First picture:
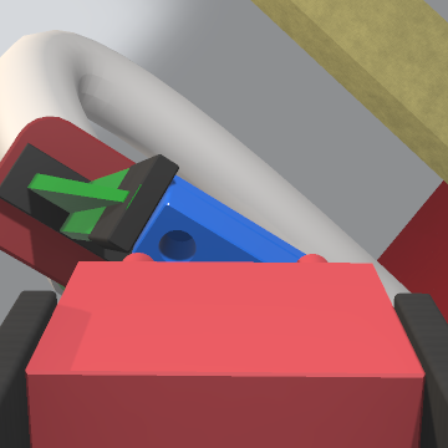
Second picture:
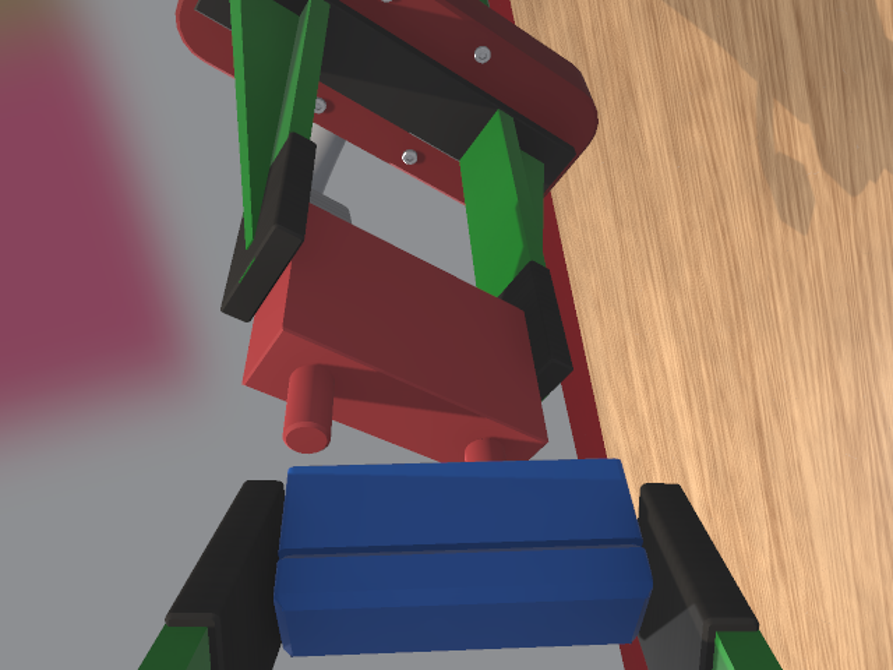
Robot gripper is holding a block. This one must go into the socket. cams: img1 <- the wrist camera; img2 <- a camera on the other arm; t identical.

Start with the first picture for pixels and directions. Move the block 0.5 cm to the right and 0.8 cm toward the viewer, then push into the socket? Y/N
No. That move goes the wrong way. Twist the block 32° clockwise, as seen from its tail end. Shift the block 0.5 cm to the right and 0.8 cm away from the viewer. Then push it straight in.
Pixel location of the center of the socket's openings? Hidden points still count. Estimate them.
(247, 289)
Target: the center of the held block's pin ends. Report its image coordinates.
(225, 269)
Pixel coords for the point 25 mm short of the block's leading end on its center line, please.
(224, 324)
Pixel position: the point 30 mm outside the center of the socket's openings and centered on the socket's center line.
(251, 358)
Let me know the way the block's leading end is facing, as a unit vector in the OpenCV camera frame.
[0.01, -0.24, 0.97]
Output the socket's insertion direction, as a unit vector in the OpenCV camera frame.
[0.01, -0.24, 0.97]
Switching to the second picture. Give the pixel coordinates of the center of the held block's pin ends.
(403, 477)
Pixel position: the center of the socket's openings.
(455, 491)
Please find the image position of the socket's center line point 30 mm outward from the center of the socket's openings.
(445, 365)
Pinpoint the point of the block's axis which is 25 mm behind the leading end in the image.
(401, 375)
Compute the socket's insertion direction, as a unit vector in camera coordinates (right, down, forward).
[0.06, 0.65, -0.75]
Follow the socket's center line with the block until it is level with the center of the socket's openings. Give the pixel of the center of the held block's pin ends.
(404, 507)
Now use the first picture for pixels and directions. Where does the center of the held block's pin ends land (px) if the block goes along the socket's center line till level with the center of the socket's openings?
(225, 257)
